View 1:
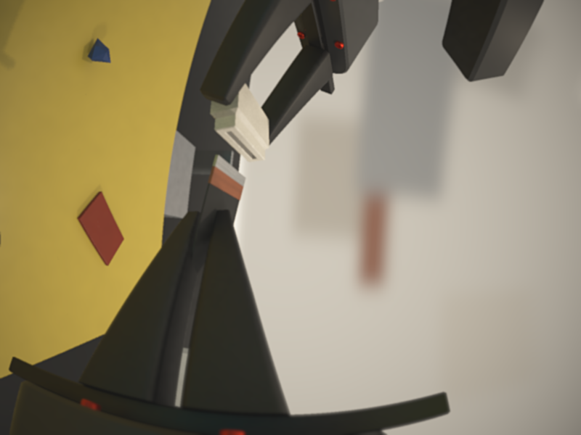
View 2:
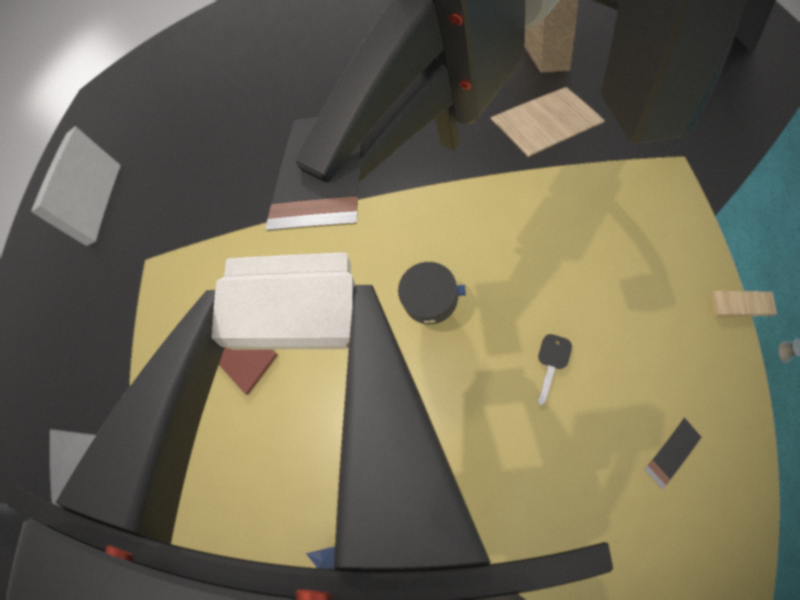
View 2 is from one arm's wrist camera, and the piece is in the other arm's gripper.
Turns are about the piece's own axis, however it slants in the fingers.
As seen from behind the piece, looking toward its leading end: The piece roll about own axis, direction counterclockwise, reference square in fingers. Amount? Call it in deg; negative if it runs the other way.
11.4
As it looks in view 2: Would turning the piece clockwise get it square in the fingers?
no
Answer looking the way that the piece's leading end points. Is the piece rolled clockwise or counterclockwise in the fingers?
counterclockwise
